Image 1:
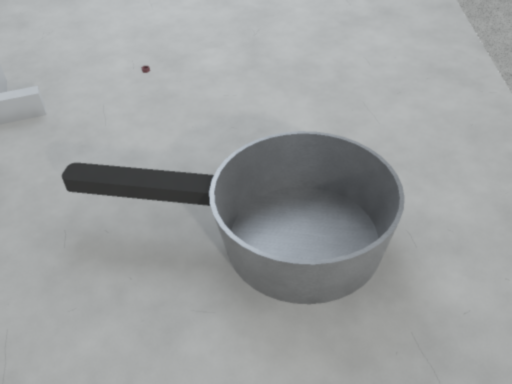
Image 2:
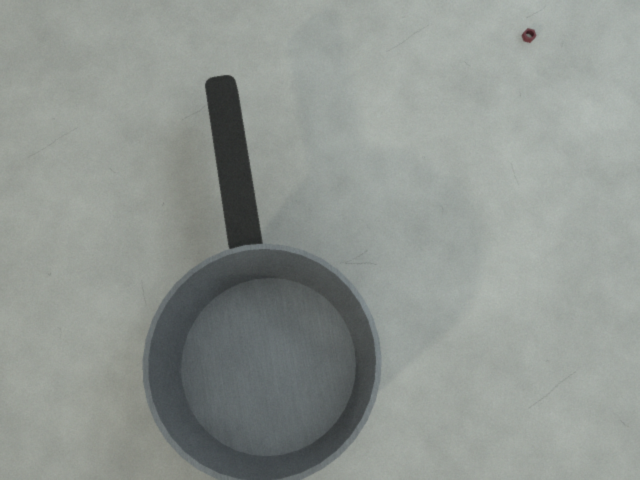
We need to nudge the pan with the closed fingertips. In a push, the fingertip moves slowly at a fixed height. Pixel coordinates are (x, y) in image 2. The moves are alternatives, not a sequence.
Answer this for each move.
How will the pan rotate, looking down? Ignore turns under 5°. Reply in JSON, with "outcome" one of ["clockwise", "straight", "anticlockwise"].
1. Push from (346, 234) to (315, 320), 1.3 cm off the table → {"outcome": "clockwise"}
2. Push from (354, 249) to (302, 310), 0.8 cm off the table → {"outcome": "straight"}
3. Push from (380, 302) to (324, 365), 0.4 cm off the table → {"outcome": "clockwise"}
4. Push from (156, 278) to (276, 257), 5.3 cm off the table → {"outcome": "clockwise"}
